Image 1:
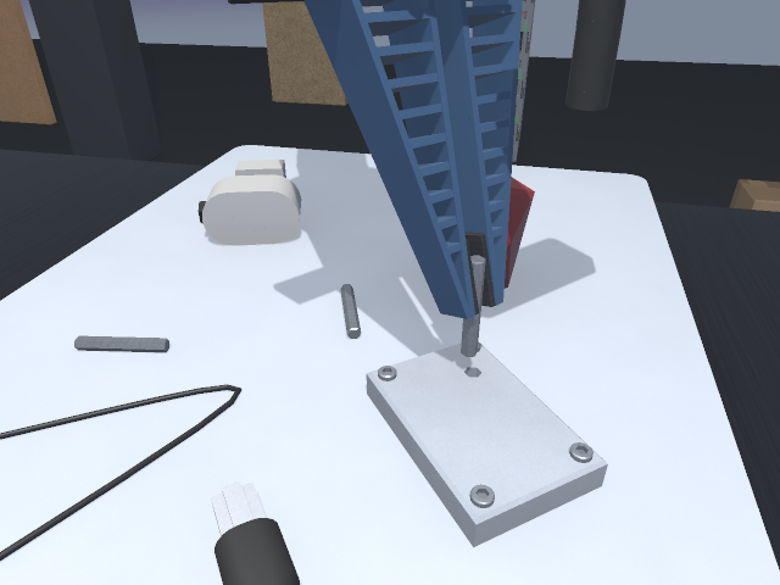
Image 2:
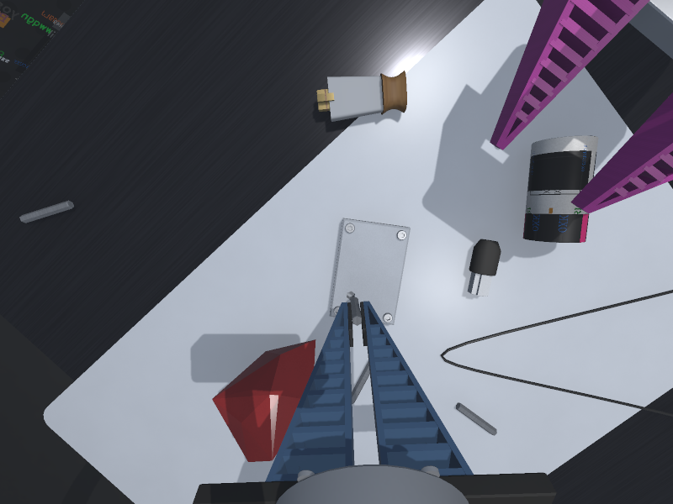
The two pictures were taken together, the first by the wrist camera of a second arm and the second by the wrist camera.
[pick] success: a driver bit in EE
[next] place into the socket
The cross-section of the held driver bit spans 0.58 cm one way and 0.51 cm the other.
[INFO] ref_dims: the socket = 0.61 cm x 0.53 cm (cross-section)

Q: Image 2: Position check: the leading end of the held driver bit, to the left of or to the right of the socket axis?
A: right
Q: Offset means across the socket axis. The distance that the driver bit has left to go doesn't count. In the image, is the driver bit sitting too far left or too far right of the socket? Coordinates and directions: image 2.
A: Right
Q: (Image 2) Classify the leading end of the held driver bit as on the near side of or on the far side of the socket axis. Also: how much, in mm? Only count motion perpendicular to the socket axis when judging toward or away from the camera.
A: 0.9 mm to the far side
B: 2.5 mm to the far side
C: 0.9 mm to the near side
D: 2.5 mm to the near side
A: A
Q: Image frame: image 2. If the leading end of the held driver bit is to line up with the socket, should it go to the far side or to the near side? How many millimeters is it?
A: near side, 0.9 mm
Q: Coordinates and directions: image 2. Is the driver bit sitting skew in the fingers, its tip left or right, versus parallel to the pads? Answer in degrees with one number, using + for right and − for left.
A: -1.4
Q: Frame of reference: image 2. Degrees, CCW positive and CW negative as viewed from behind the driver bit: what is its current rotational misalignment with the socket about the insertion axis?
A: 12.2°
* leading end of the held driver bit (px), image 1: (468, 353)
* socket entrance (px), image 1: (473, 371)
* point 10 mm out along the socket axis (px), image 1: (475, 348)
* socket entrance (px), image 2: (350, 295)
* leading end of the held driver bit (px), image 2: (354, 300)
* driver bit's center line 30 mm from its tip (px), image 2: (356, 316)
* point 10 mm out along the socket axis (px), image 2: (351, 300)
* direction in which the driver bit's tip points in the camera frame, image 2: [0.01, -0.15, 0.99]
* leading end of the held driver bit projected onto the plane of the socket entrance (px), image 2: (353, 296)
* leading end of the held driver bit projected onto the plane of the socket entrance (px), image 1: (467, 372)
